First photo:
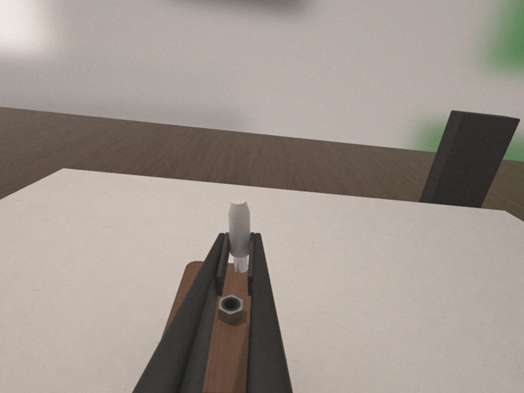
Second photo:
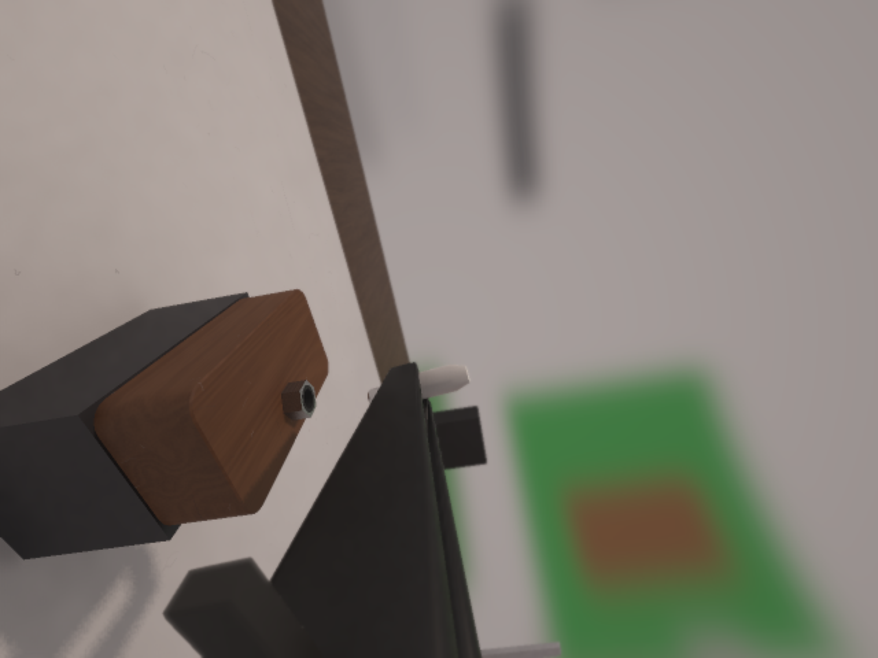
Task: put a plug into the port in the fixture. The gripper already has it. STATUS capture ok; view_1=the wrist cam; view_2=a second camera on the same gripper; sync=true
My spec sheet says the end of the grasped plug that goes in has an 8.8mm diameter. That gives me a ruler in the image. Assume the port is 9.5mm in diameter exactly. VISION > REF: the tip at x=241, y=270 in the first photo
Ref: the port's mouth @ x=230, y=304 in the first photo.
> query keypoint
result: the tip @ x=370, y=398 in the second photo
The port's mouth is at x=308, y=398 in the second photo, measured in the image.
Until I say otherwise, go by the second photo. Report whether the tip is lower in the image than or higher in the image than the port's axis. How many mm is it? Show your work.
Tip at x=370, y=398, port at x=308, y=398
Gap along the axis ≈ 29.5 mm
Pushed straight in, it lands at x=310, y=407
Its miss has a component of 9.3 px down in the image
Scale that way ≈ 2.09 px/mm
Offset = 9.3 / 2.09 = 4.4 mm
Answer: 4.4 mm lower
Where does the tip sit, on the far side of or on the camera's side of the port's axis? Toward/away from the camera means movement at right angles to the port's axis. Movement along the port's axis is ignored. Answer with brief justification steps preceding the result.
The second photo: tip at x=370, y=398, port at x=308, y=398
The first photo: tip at x=241, y=270, port at x=230, y=304
Let g be the gap along the axis, d the offset away from the second photo's camera, and s the offset downward in the second photo
s ≈ 4.5 mm
In the second photo it looks 27.5 mm out along the axis: 0.91 g + 0.42 d - 0.01 s = 27.5
In the first photo it looks 4.6 mm across the axis (right is positive): 0.55 d + 0.83 s = 4.6
Solving: g = 29.5 mm, d = 1.6 mm
Answer: far side
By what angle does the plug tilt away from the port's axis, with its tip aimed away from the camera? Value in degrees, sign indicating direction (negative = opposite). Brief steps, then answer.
If it were straight, the plug would be seen about 74° from end-on
It's seen about 71° from end-on
Its tail end leans 74 - 71 = 3° towards the camera, so its tip points away from the camera
Answer: 3
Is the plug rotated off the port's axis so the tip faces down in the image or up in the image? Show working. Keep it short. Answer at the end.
Tip at x=370, y=398
30 mm back along its center line: x=430, y=383
If it were straight, that would be at x=431, y=389
The difference has a component of 5.8 px up in the image
At about 2.14 px/mm, that's 5.8 / 2.14 = 2.7 mm
Its tail end leans asin(2.7 / 30) = 5° that way, so its tip points down in the image
Answer: down
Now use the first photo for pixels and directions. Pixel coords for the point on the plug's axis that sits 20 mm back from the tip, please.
x=240, y=243
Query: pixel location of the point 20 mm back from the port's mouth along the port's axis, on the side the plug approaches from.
x=232, y=280
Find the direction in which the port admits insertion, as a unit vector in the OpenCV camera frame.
[-0.10, 0.91, 0.40]
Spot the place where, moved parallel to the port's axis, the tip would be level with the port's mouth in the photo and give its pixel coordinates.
x=237, y=305
